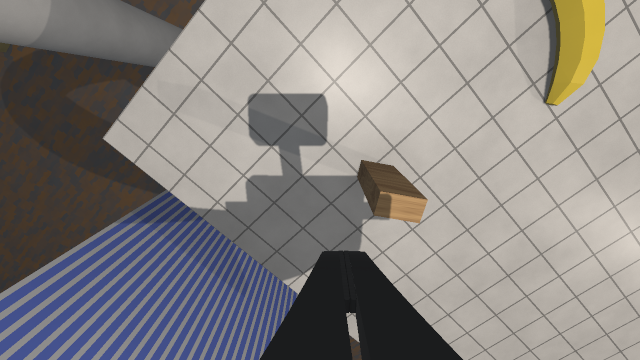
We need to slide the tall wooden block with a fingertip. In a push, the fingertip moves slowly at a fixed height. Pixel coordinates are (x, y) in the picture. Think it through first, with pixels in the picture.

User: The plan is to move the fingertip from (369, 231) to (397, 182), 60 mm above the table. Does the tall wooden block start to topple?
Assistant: Center of mass: (385, 186)
The push is 60 mm up, and the edge of the base is 10 mm past the center of mass.
Tipping takes table friction over about 0.2, and most tables have more.
Answer: Yes.
